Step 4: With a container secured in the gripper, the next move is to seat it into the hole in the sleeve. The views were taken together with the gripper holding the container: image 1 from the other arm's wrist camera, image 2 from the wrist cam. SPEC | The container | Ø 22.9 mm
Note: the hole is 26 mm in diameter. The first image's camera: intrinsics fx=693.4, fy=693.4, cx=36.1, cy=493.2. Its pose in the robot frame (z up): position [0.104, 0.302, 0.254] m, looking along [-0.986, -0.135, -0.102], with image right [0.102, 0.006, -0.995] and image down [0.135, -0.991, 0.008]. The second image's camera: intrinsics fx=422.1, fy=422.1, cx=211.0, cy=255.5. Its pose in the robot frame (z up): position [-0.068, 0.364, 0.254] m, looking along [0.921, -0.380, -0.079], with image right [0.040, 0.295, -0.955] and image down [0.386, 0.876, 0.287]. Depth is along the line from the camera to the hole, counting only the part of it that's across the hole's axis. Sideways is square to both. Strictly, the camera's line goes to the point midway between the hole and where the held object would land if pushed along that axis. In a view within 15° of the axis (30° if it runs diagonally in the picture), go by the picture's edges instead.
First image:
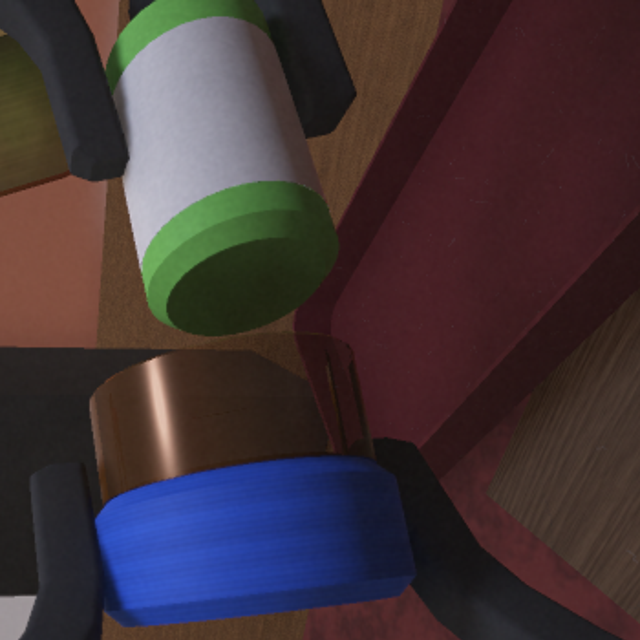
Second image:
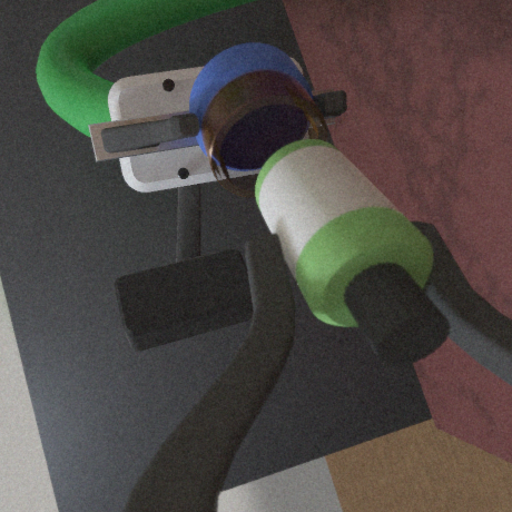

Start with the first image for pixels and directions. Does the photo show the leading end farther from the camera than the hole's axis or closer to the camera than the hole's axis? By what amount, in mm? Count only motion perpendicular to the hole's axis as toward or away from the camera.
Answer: 0.6 mm closer
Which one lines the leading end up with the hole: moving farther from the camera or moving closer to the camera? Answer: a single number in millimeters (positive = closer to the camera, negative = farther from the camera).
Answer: -0.6
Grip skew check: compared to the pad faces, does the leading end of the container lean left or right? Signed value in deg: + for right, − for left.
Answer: -7.3
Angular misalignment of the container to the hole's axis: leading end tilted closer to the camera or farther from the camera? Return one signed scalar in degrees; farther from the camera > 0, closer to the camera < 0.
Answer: -9.6
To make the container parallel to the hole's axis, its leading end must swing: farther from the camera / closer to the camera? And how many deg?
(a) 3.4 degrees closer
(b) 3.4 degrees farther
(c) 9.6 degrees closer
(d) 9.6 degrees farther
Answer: d
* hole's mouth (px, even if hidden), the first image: (215, 383)
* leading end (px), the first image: (243, 292)
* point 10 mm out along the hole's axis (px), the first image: (202, 307)
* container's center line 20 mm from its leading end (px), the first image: (210, 165)
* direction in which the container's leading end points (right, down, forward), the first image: [0.12, 0.93, -0.35]
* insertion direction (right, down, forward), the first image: [0.12, 0.98, -0.18]
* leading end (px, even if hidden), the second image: (298, 180)
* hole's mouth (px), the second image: (269, 151)
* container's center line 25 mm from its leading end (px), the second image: (340, 239)
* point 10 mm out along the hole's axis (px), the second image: (280, 175)
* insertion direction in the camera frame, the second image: [-0.18, -0.73, 0.66]
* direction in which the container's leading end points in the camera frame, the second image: [-0.17, -0.60, 0.78]
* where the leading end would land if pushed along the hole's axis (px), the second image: (285, 156)
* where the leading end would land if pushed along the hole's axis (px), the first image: (258, 373)
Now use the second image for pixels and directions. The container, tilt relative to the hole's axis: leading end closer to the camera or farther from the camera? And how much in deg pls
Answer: 9.1 degrees farther
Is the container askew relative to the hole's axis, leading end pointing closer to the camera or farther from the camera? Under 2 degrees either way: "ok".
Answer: farther
